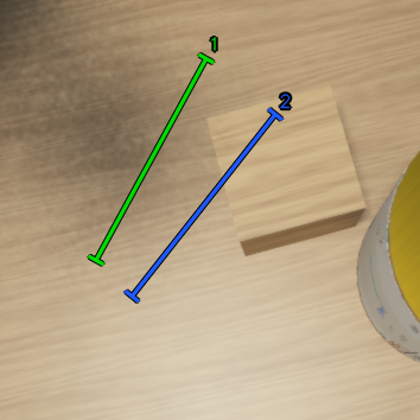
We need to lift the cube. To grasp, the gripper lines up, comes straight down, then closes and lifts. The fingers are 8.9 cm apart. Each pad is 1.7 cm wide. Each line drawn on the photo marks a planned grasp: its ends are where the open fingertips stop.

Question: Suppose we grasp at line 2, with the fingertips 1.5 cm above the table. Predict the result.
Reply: A finger hits the cube on the way in.
